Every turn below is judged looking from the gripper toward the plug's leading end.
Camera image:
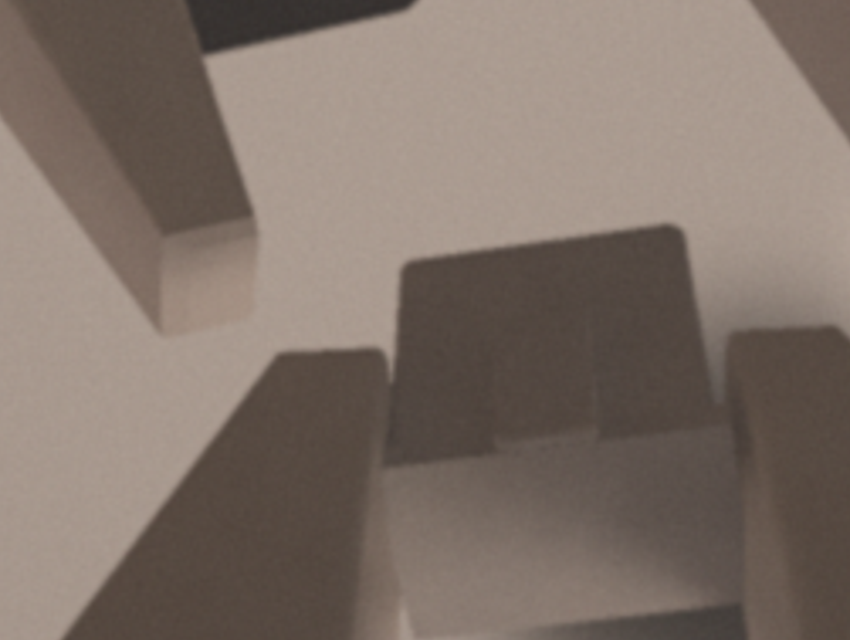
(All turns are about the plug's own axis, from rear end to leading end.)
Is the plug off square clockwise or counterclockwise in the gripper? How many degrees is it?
Counterclockwise, 6 degrees

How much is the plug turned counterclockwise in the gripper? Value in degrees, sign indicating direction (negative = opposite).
6
